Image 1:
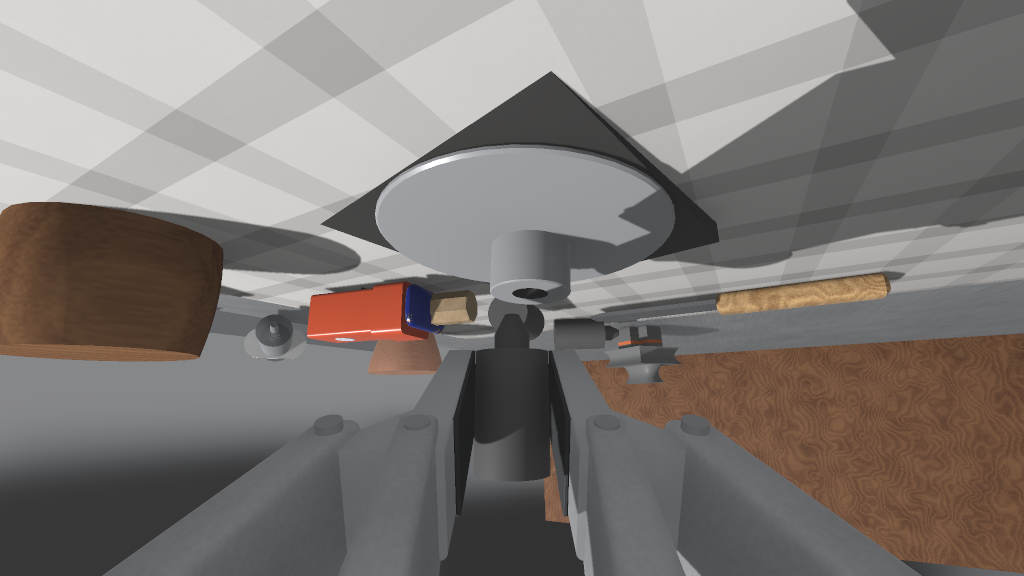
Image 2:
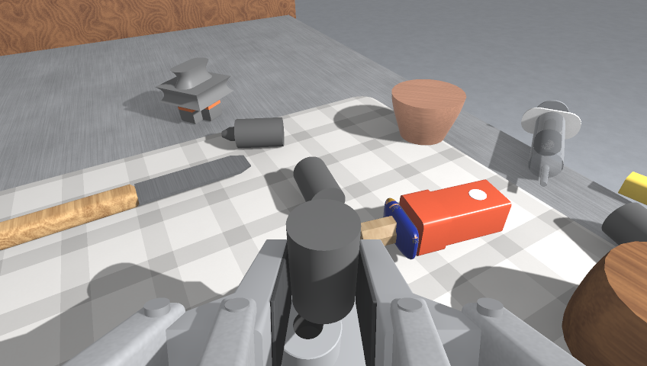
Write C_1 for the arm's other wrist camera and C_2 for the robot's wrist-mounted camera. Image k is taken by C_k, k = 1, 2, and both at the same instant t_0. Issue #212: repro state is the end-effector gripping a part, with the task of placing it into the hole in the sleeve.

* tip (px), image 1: (511, 315)
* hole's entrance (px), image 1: (530, 293)
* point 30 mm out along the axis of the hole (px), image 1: (528, 398)
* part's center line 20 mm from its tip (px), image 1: (511, 385)
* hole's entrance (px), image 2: (308, 324)
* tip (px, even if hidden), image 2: (323, 315)
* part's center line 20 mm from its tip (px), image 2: (323, 277)
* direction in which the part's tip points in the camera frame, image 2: [0.00, 0.80, 0.60]
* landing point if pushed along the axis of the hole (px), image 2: (323, 325)
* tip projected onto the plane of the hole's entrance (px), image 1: (512, 293)

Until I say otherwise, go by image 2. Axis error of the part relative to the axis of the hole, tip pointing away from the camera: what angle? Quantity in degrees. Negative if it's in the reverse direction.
-3

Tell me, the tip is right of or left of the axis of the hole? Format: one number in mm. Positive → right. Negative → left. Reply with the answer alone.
5.2

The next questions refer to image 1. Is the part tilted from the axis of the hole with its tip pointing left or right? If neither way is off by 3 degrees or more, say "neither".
neither
